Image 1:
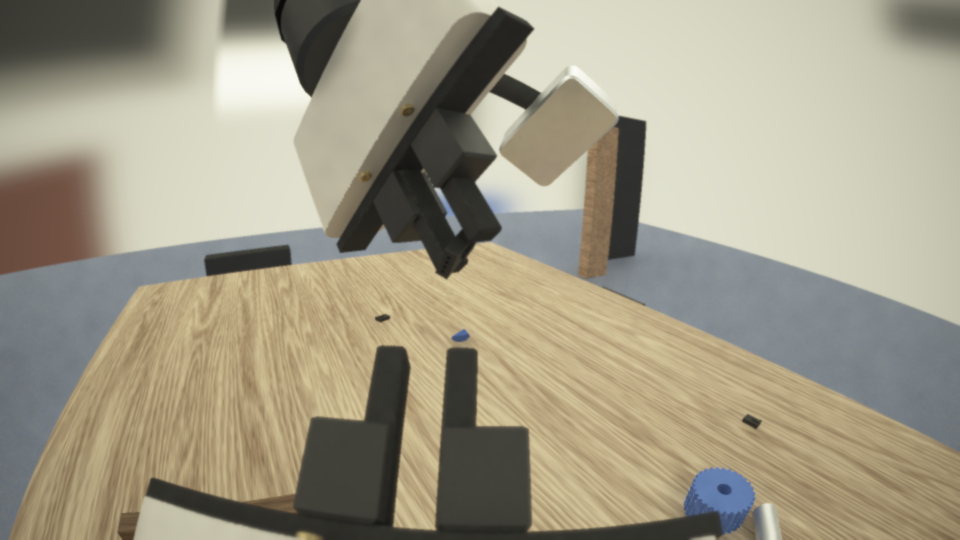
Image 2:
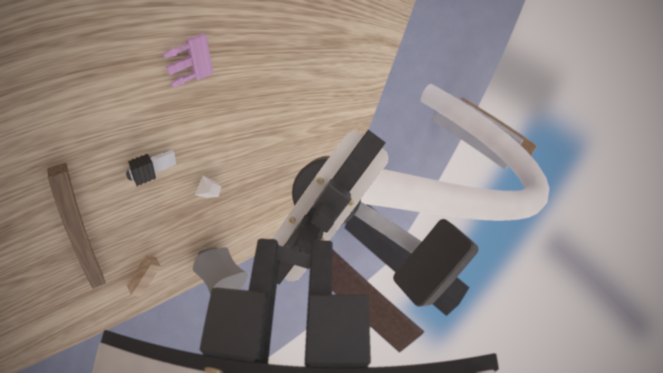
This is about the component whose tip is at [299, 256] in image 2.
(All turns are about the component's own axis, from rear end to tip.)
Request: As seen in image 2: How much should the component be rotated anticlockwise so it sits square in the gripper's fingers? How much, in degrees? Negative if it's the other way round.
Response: 15
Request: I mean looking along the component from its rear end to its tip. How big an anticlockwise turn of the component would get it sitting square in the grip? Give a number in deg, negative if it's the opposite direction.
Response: 15
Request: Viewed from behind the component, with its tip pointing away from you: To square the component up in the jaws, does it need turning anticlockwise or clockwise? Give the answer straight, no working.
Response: Anticlockwise
